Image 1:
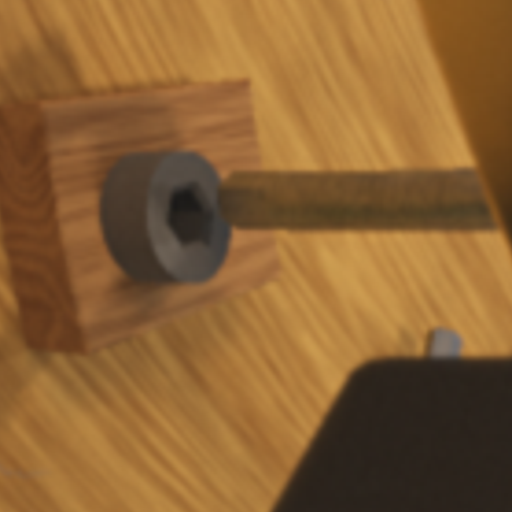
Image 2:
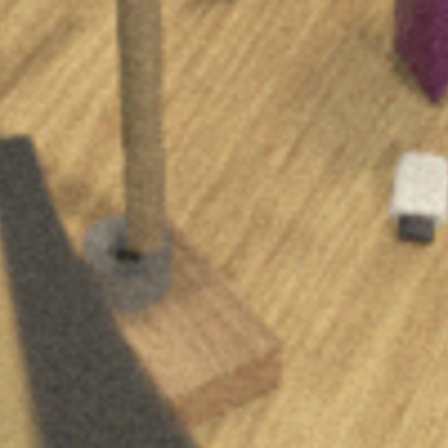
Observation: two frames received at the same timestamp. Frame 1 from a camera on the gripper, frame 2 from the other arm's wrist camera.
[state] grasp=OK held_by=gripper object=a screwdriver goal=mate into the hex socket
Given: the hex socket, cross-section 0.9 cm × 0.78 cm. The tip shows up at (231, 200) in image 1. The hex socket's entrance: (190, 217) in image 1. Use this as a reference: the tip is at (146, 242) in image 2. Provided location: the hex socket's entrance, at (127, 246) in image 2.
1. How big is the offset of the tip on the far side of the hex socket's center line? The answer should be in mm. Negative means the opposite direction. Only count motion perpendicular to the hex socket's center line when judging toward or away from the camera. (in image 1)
5
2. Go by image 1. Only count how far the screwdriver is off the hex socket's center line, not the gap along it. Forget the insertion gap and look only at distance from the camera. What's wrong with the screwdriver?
Too far from the camera.
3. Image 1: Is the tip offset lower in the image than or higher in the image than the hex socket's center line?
Higher
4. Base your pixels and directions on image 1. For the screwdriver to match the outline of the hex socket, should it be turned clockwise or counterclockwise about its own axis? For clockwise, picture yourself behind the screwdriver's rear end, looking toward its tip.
Clockwise
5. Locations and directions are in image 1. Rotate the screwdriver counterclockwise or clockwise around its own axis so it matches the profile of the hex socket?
Clockwise
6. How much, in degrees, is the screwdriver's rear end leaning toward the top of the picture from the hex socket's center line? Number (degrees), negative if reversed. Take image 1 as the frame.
-2
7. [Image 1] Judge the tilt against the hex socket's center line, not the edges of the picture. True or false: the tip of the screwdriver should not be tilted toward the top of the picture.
True
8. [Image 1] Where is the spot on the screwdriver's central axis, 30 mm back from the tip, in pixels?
(399, 200)
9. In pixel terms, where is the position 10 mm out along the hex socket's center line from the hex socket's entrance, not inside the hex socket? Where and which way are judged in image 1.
(241, 216)
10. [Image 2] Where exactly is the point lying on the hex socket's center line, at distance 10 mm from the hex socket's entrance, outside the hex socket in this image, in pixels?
(127, 212)
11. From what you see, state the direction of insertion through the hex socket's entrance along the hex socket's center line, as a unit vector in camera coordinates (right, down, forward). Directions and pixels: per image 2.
[0.04, 0.71, 0.71]
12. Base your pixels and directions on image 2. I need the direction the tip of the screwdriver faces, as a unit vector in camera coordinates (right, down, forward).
[0.07, 0.70, 0.71]
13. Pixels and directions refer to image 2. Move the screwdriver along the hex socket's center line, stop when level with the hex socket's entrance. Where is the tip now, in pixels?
(146, 257)
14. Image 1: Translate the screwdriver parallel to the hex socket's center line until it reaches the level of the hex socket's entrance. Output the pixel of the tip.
(209, 200)
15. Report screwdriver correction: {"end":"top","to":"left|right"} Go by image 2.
{"end":"top","to":"right"}
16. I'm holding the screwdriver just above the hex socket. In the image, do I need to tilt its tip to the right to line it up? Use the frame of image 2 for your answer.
No
